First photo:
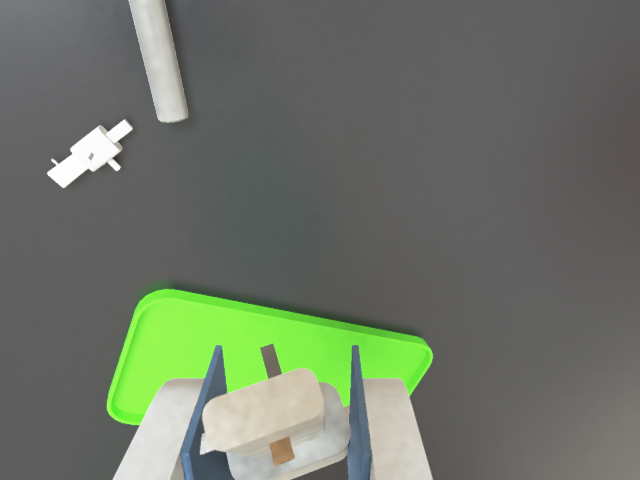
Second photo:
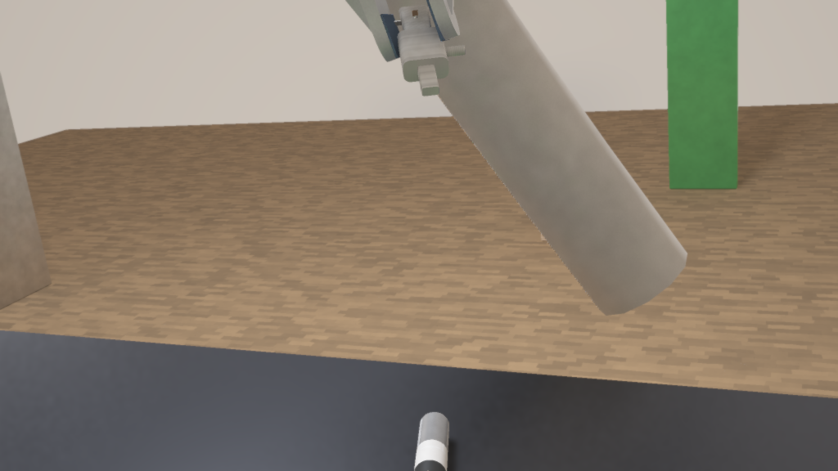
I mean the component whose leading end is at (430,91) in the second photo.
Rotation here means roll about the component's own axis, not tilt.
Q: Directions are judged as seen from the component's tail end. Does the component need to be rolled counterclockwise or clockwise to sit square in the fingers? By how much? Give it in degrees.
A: 19 degrees clockwise
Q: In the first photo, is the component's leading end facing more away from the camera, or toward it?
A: Away
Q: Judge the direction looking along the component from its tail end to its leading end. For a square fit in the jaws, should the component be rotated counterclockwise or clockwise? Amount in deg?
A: 19 degrees clockwise
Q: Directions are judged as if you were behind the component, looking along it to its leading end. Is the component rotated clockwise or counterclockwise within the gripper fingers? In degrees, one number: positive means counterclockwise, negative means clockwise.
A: 19
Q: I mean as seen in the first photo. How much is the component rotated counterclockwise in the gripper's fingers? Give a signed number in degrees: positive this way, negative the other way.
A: 19
